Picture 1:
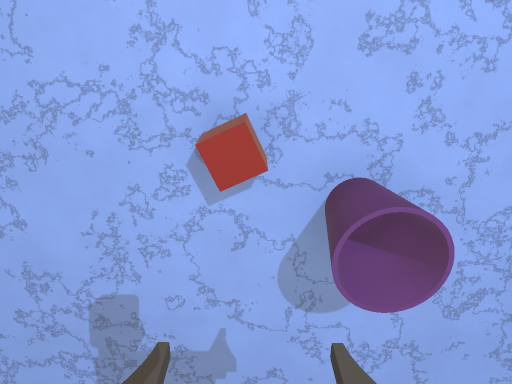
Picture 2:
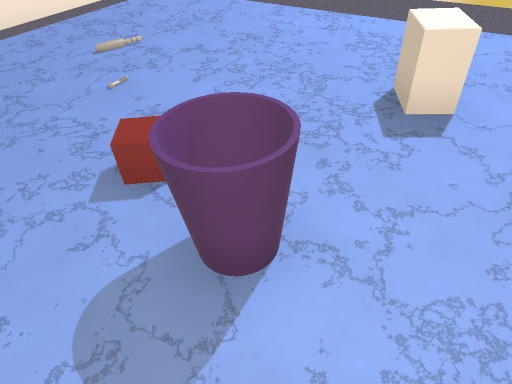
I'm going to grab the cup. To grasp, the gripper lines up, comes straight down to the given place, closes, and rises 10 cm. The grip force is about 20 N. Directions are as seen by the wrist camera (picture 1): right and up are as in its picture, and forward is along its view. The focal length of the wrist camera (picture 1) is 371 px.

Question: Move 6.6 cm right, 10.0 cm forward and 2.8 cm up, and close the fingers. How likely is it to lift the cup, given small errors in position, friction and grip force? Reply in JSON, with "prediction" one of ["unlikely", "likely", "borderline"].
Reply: {"prediction": "likely"}
